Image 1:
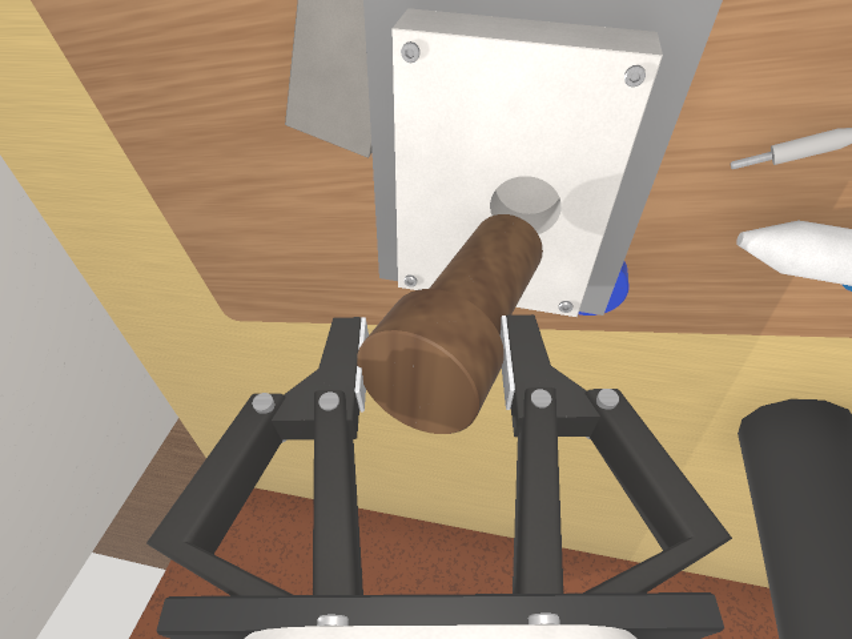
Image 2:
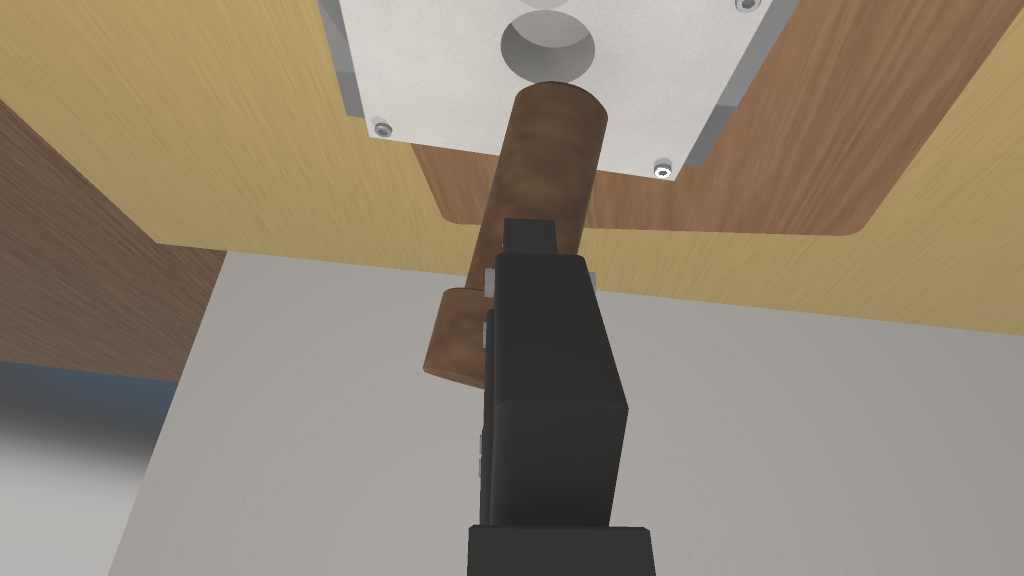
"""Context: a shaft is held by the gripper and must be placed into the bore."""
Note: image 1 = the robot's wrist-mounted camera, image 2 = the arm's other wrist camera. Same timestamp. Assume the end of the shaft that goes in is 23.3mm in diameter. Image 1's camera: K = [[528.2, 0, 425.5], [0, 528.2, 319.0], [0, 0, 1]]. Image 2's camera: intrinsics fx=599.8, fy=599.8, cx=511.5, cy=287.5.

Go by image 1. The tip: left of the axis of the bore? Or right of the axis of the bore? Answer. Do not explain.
Left
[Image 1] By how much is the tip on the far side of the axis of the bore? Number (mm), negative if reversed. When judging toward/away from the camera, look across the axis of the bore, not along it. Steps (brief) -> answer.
Image 1: tip at (509,244), bore at (525,207)
Image 2: tip at (562,104), bore at (547,50)
Let g be the gap along the axis, d the offset away from image 1's camera, and s the offset to the right in image 1
s ≈ -3.0 mm
In image 1 it looks 12.2 mm out along the axis: 0.55 g + 0.83 d + 0.01 s = 12.2
In image 2 it looks 11.8 mm out along the axis: 0.68 g + 0.01 d - 0.73 s = 11.8
Solving: g = 14.1 mm, d = 5.4 mm
Final answer: 5.4
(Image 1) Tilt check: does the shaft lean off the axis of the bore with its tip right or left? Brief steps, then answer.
Tip at (509,244)
50 mm back along its center line: (449,334)
If it were straight, that would be at (488,359)
The difference has a component of 42.2 px left
At about 3.82 px/mm, that's 42.2 / 3.82 = 11.0 mm
Its back end leans asin(11.0 / 50) = 13° that way, so its tip points right
Final answer: Right
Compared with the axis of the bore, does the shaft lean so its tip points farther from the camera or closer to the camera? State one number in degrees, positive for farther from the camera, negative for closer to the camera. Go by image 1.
6
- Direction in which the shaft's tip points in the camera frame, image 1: [0.42, -0.57, 0.70]
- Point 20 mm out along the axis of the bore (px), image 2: (539,111)
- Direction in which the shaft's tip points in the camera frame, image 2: [0.24, -0.95, 0.22]
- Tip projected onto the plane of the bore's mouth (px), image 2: (567,62)
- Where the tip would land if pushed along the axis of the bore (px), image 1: (513,219)
